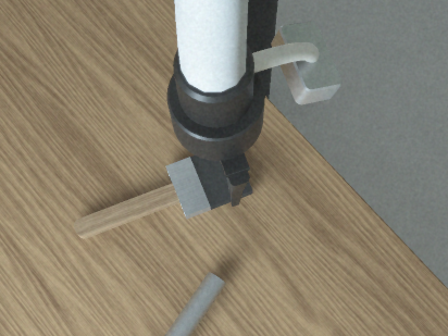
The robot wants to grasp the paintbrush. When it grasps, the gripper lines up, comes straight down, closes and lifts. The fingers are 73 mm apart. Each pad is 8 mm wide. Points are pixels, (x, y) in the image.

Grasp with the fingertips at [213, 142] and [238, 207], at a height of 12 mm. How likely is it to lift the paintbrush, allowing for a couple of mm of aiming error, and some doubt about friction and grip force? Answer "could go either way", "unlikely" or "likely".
could go either way
